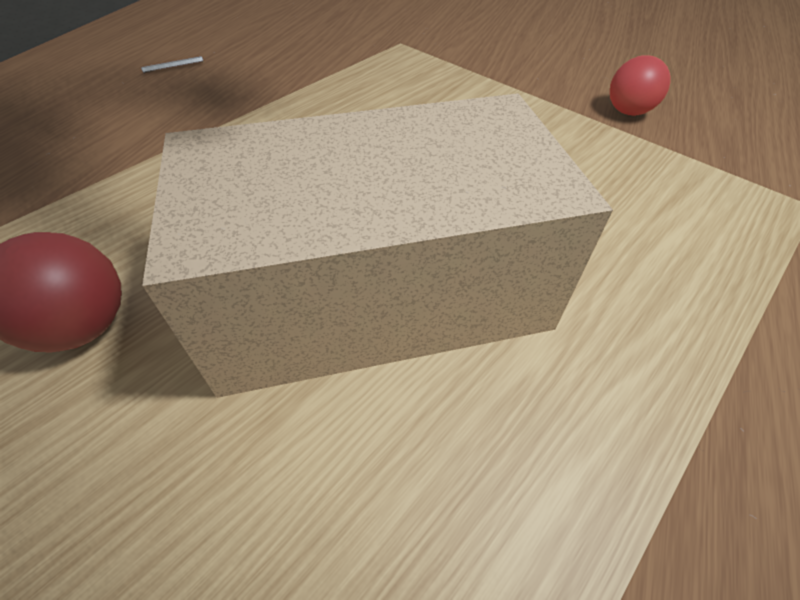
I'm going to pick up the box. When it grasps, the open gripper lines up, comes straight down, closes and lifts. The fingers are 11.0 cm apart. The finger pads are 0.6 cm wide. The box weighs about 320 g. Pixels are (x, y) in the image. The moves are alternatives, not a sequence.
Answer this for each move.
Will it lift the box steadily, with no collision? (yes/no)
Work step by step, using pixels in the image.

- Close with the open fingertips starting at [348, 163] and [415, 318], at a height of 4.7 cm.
Way in: clear.
The fingers overlap it by 3.3 cm from their tips.
Width at the pads: 9.3 cm
Once gripped, the pads press on it about 5° from head-on.
Weight: about 320 g
Center of mass: [374, 238], 0.1 cm horizontally from the middle of where it's gripped
The pads can hold that.
Answer: yes

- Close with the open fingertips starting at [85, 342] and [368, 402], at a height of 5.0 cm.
Way in: clear.
Between the pads: nothing. They close 0.6 cm to the side of it.
Answer: no

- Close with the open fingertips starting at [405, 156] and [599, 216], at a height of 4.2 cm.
Way in: clear.
The fingers overlap it by 3.8 cm from their tips.
They meet a corner or a slope.
That's too steep for friction to hold.
Answer: no

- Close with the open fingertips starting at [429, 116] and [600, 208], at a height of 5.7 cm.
Way in: clear.
The fingers overlap it by 2.3 cm from their tips.
They meet a corner or a slope.
That's too steep for friction to hold.
Answer: no

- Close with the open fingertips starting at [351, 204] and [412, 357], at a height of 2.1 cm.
Way in: clear.
The fingers overlap it by 5.9 cm from their tips.
Width at the pads: 9.3 cm
Once gripped, the pads press on it about 5° from head-on.
Weight: about 320 g
Center of mass: [374, 238], 0.1 cm horizontally from the middle of where it's gripped
The pads can hold that.
Answer: yes
